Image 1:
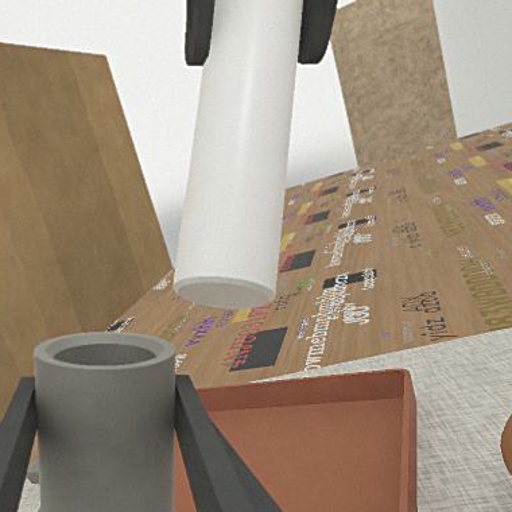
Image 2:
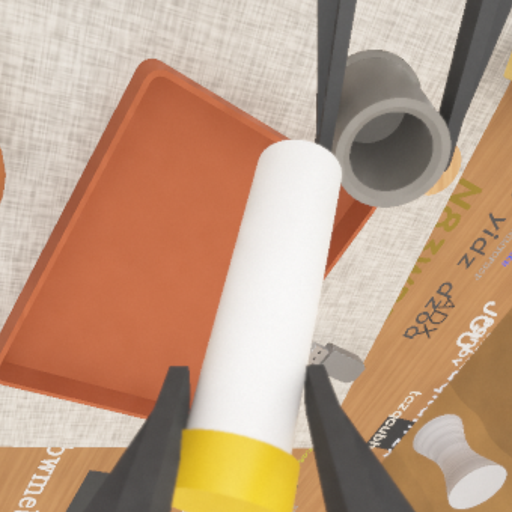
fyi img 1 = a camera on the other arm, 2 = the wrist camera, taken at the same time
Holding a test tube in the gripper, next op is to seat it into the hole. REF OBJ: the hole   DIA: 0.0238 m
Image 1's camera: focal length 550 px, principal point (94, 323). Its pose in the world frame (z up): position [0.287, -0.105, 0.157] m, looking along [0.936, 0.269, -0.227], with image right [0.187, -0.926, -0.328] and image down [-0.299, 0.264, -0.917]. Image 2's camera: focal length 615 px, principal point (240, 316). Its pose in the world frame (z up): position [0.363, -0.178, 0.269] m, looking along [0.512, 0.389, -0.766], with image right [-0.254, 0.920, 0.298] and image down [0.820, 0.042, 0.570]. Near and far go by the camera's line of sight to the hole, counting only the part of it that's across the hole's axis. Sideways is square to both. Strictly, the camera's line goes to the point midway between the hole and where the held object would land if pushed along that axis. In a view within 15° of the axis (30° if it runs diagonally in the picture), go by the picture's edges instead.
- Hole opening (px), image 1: (104, 348)
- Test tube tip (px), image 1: (222, 296)
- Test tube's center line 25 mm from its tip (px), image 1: (234, 195)
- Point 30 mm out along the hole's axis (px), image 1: (102, 215)
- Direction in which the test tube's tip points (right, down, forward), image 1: [-0.16, 0.97, -0.20]
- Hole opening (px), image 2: (392, 155)
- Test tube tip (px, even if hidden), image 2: (300, 168)
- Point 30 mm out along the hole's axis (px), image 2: (414, 203)
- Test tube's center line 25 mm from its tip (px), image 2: (283, 242)
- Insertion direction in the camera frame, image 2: [0.02, -0.60, 0.80]
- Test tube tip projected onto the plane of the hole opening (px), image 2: (297, 152)
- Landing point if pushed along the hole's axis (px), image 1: (220, 345)
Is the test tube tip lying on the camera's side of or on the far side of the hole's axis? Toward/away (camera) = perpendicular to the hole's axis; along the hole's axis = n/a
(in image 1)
Far side
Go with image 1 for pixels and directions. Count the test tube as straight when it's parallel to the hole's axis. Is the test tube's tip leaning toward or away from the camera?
It's leaning toward the camera.
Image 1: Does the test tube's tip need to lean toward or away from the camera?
It needs to lean away from the camera.
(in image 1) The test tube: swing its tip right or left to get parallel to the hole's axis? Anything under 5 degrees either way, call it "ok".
Right
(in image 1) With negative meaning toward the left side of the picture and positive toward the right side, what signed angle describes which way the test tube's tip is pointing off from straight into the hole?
-7.0°
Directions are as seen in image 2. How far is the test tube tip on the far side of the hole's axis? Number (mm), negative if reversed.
-11
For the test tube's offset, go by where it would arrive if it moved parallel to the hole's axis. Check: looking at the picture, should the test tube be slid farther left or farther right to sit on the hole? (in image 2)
Farther right
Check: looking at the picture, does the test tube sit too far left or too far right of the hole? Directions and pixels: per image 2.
Too far left
